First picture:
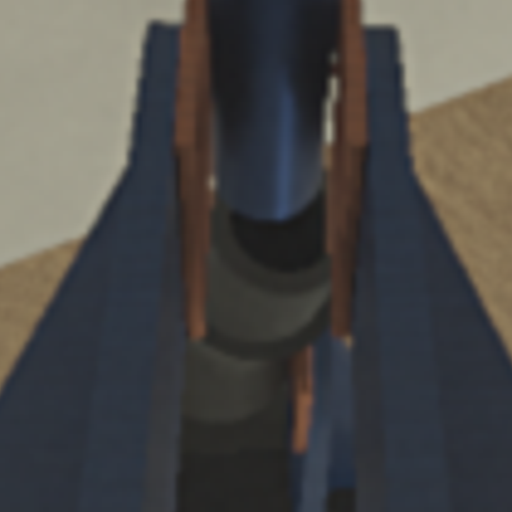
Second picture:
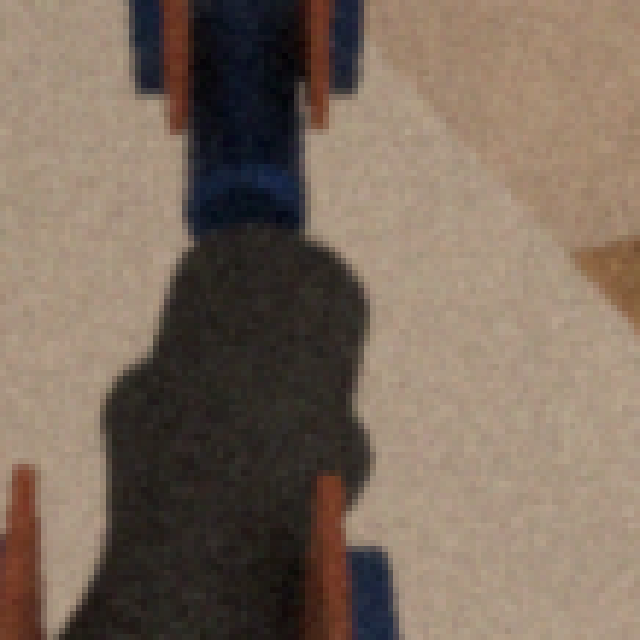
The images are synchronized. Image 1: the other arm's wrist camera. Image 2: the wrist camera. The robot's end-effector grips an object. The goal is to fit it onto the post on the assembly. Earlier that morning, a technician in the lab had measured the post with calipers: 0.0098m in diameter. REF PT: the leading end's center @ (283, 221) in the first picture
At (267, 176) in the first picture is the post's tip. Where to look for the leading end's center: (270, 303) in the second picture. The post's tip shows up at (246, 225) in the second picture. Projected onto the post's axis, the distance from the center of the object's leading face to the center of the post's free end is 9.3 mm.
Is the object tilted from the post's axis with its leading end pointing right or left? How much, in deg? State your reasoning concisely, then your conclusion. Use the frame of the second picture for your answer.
Leading end at (270, 303)
30 mm back along its center line: (193, 620)
If it were straight, that would be at (277, 608)
The difference has a component of 84.7 px left
At about 15.66 px/mm, that's 84.7 / 15.66 = 5.4 mm
Its rear end leans asin(5.4 / 30) = 10° that way, so its leading end points right
So: right, 10 degrees
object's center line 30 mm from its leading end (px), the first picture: (229, 318)
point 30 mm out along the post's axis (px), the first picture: (262, 303)
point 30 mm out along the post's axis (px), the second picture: (248, 502)
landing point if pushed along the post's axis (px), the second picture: (268, 226)
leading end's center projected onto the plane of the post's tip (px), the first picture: (286, 176)

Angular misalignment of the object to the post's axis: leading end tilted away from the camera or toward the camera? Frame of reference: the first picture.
toward

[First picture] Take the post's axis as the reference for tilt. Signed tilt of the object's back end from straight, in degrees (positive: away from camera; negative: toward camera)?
+3°

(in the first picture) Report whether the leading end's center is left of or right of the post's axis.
right

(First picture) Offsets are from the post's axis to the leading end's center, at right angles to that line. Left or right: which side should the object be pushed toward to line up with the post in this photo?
left
